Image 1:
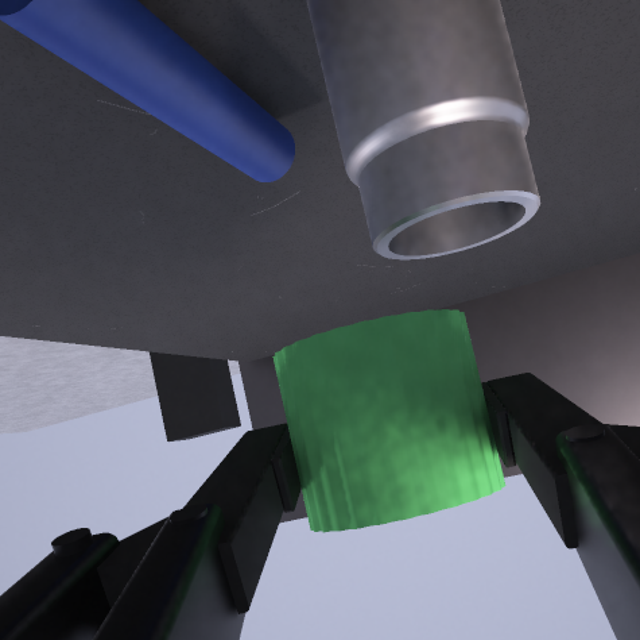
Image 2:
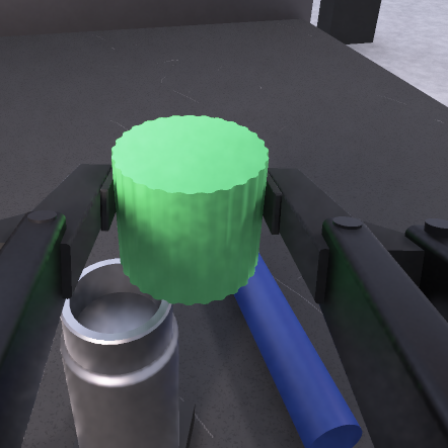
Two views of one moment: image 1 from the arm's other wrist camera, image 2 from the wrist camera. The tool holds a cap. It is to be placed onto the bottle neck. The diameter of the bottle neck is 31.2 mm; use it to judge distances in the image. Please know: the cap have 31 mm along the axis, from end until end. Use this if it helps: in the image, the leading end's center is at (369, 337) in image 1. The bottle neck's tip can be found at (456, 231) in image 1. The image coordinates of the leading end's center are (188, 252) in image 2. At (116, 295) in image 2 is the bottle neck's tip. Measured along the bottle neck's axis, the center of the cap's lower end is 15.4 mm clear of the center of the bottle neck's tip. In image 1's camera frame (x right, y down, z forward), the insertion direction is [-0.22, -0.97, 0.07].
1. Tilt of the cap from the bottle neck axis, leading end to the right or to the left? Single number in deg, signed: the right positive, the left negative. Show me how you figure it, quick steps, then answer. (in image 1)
Leading end at (369, 337)
30 mm back along its center line: (406, 499)
If it were straight, that would be at (406, 499)
The difference has a component of 0.0 px to the right
At about 5.54 px/mm, that's 0.0 / 5.54 = 0.0 mm
Its back end leans asin(0.0 / 30) = 0° that way
Answer: 0

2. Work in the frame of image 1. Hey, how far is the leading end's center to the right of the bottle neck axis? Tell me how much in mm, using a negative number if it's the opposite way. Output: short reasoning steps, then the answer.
Leading end at (369, 337), bottle neck at (456, 231)
Gap along the axis ≈ 15.4 mm
Pushed straight on, it lands at (351, 257)
Its miss has a component of 108.5 px to the left
Scale that way ≈ 5.45 px/mm
Offset = 108.5 / 5.45 = 19.9 mm
Answer: -19.9

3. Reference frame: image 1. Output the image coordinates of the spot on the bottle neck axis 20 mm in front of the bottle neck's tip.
(481, 336)

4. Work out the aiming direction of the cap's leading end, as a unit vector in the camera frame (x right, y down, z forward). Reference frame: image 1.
[-0.22, -0.97, 0.07]

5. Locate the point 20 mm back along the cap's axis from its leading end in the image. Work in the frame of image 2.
(189, 189)

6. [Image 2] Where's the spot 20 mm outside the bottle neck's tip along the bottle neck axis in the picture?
(111, 239)

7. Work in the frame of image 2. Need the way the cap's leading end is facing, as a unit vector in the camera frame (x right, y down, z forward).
[0.00, 0.86, 0.51]

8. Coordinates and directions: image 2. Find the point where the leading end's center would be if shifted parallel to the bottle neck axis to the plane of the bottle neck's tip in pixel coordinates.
(188, 294)
